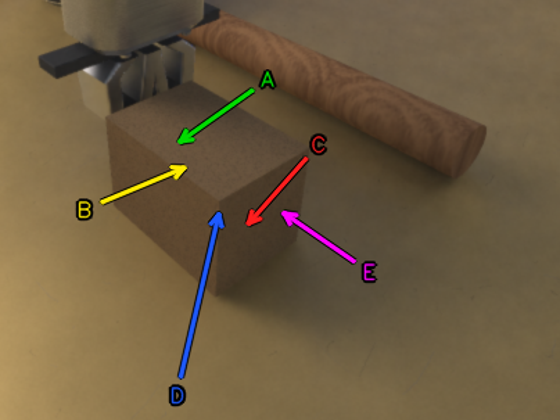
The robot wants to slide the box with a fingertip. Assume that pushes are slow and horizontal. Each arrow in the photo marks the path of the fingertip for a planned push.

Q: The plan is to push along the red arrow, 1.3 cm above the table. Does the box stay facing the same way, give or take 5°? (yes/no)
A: no
